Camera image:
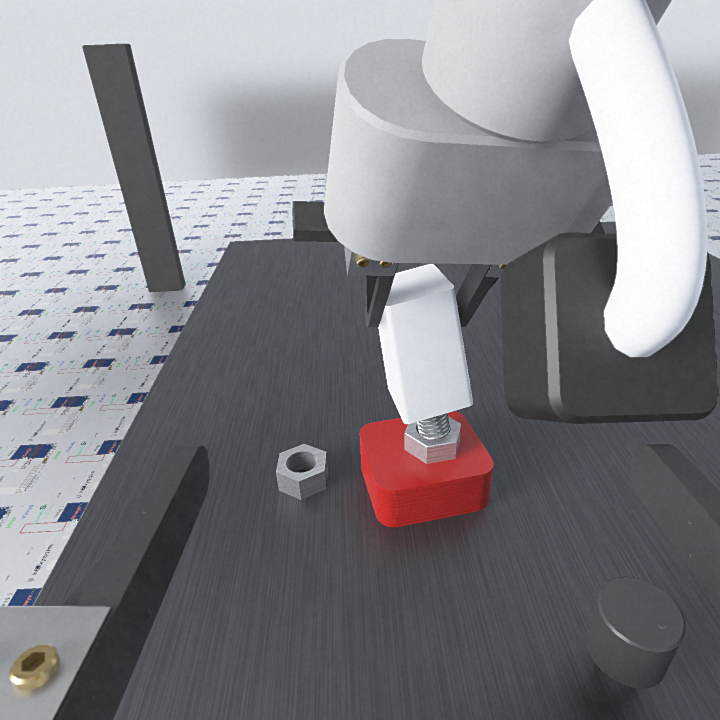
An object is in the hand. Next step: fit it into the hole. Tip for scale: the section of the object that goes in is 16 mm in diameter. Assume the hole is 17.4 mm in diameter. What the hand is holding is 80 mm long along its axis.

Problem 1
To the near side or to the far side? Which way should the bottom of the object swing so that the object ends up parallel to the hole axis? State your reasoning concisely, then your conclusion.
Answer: Bottom at (434, 429)
50 mm back along its center line: (420, 345)
If it were straight, that would be at (438, 341)
The difference has a component of 2.7 px to the near side
At about 1.1 px/mm, that's 2.7 / 1.1 = 2.5 mm
Its rear end leans asin(2.5 / 50) = 3° that way, so its bottom points to the far side
So: Near side
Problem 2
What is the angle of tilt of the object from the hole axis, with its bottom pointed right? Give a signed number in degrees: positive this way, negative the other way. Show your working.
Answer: Bottom at (434, 429)
50 mm back along its center line: (420, 345)
If it were straight, that would be at (438, 341)
The difference has a component of 17.3 px left
At about 2.26 px/mm, that's 17.3 / 2.26 = 7.7 mm
Its rear end leans asin(7.7 / 50) = 9° that way, so its bottom points right
So: +9
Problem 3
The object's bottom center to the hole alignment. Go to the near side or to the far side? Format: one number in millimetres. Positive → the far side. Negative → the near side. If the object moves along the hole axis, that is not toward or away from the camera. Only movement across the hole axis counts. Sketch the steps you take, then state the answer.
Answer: Bottom at (434, 429), hole at (433, 427)
Gap along the axis ≈ 2.2 mm
Pushed straight in, it lands at (434, 432)
Its miss has a component of 4.9 px to the near side
Scale that way ≈ 1.25 px/mm
Offset = 4.9 / 1.25 = 3.9 mm
So: +3.9
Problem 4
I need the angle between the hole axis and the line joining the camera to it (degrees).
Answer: 51 deg
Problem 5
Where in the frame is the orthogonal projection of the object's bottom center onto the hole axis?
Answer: (433, 424)
